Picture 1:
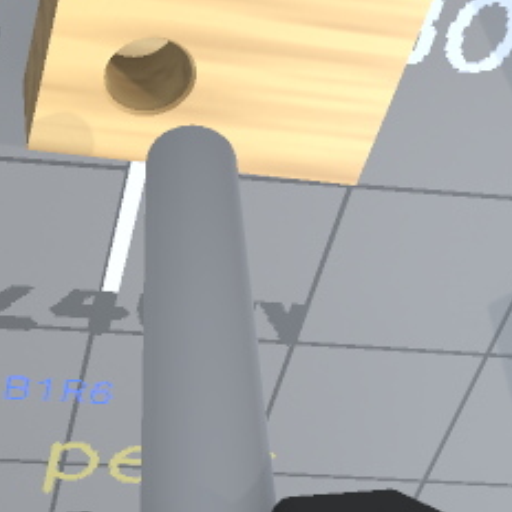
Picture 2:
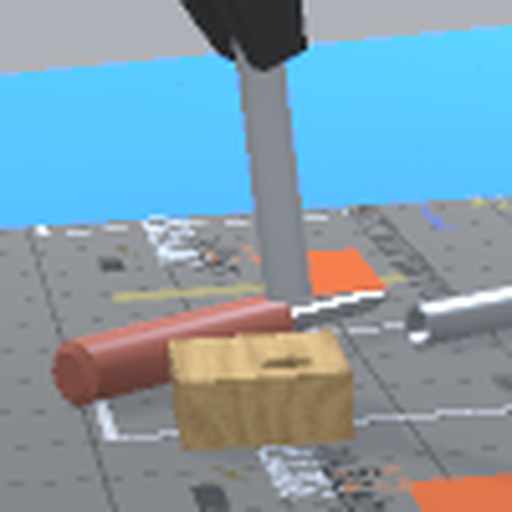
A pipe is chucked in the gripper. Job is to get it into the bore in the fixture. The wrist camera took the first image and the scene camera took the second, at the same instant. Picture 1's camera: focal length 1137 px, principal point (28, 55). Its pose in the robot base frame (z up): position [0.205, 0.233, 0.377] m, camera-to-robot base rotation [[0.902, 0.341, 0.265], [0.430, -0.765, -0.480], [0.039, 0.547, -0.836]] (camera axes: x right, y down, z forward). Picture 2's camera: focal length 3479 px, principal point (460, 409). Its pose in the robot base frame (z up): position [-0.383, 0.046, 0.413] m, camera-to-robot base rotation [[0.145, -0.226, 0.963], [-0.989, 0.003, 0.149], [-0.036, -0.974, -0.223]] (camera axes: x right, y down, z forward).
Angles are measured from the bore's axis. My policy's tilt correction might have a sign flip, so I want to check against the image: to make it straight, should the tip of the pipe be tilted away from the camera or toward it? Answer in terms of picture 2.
The tip should be tilted toward the camera.
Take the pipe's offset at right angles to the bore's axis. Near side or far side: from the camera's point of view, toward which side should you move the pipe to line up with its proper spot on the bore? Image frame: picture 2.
Near side
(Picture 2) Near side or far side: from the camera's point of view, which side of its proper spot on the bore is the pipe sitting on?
Far side
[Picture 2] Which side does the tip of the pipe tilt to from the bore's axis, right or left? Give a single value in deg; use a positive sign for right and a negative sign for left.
4
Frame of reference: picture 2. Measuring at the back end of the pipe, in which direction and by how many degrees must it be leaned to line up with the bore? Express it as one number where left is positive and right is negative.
-4°
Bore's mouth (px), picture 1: (148, 77)
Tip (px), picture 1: (191, 163)
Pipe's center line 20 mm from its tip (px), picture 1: (197, 290)
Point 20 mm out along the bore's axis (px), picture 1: (175, 196)
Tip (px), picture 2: (288, 293)
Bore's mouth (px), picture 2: (284, 362)
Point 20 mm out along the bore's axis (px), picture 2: (279, 259)
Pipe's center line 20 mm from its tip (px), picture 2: (276, 194)
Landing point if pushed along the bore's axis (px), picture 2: (291, 359)
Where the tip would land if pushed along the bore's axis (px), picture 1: (172, 92)
